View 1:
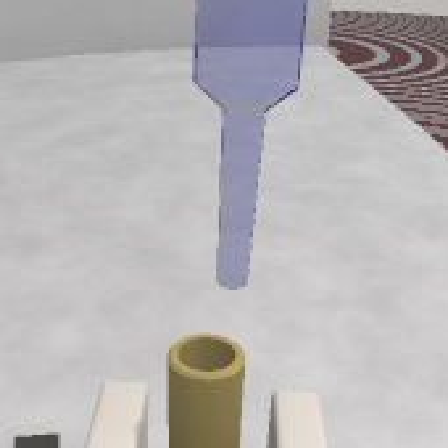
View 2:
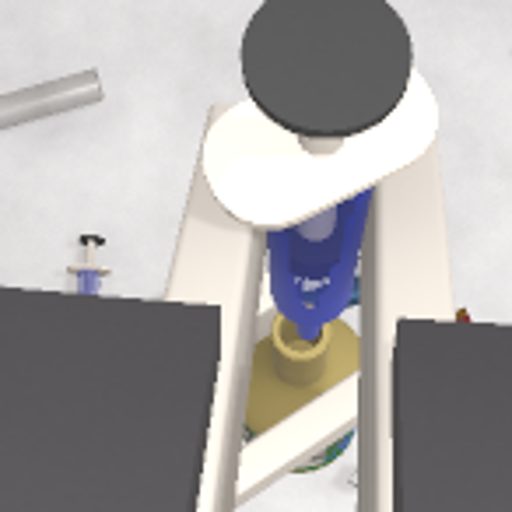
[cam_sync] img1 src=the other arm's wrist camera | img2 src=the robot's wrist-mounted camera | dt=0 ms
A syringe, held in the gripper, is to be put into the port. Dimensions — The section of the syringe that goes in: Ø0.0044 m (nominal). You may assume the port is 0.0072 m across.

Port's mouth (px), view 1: [206, 353]
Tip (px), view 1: [232, 281]
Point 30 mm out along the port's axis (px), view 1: [213, 120]
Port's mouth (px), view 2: [301, 330]
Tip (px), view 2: [308, 328]
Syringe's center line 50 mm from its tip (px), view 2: [315, 219]
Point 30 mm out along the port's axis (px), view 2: [303, 273]
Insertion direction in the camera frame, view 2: [-0.04, 0.39, 0.92]
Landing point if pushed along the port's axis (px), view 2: [307, 346]
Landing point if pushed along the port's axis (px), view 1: [228, 358]

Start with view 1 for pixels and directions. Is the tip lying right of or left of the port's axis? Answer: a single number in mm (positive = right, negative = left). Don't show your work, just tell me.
2.7

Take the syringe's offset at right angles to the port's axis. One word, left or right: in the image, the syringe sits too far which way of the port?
right

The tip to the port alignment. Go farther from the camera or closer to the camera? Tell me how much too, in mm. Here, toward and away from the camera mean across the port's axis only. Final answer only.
Farther, 0.8 mm
